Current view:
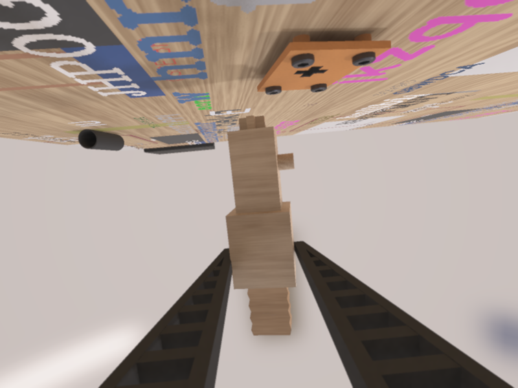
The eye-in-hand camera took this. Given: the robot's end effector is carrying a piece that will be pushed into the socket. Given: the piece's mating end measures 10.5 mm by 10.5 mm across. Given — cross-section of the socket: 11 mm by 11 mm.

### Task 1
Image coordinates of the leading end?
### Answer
(251, 117)

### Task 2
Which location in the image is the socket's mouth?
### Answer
(310, 71)

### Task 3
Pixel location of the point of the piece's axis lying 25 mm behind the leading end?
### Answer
(257, 178)

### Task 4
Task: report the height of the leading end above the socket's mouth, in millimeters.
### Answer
11

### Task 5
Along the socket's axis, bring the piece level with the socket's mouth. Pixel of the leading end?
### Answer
(248, 88)

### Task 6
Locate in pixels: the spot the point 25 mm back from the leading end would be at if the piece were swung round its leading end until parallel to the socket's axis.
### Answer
(257, 178)

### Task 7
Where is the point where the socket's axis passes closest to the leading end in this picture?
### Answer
(313, 105)

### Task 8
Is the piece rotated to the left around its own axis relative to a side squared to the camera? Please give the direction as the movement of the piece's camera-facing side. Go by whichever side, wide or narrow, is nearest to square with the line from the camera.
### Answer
yes

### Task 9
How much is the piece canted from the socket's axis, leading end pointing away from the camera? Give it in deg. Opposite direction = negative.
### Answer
0

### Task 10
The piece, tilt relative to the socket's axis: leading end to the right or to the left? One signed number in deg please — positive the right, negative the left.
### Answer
0

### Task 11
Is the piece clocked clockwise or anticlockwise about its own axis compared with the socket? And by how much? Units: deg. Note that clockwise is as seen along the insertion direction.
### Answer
19° anticlockwise

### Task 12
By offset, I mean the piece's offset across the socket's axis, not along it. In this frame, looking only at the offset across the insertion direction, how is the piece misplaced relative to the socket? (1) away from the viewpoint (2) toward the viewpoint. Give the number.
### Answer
1

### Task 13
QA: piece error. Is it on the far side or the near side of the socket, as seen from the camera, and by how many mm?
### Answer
Far side, 12 mm
